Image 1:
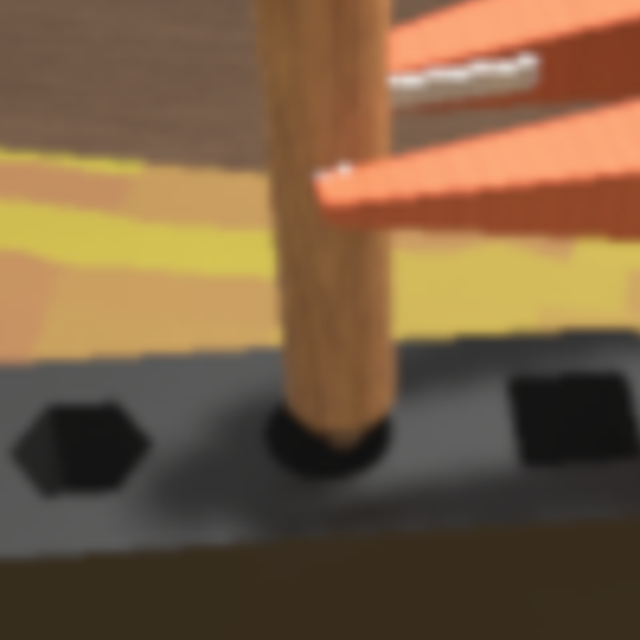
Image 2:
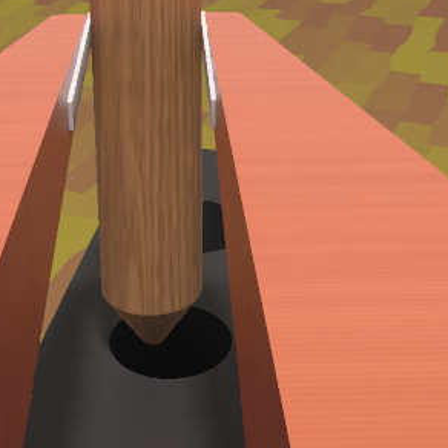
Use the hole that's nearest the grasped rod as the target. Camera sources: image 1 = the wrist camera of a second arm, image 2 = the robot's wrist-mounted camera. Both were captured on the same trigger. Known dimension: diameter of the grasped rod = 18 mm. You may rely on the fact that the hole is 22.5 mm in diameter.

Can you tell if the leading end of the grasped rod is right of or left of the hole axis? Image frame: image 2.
left
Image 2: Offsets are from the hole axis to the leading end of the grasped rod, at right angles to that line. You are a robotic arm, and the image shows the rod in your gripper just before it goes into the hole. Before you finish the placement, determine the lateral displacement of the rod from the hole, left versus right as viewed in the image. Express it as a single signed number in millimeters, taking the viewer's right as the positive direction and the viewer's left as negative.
-3 mm
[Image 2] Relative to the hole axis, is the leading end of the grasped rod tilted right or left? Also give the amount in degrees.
0°
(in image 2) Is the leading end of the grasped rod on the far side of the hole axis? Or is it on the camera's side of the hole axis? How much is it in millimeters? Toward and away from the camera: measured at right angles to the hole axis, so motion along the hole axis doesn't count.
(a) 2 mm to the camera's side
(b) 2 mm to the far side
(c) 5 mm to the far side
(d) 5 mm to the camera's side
a
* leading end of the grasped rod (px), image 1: (342, 437)
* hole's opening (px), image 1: (329, 432)
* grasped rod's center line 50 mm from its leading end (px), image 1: (330, 192)
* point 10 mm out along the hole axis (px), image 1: (326, 389)
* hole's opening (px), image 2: (170, 339)
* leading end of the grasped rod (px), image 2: (153, 337)
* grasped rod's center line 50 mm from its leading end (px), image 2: (147, 78)
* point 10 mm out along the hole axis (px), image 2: (169, 291)
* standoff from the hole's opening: 2 mm
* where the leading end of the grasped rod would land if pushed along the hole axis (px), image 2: (153, 345)
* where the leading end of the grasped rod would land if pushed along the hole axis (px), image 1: (342, 443)
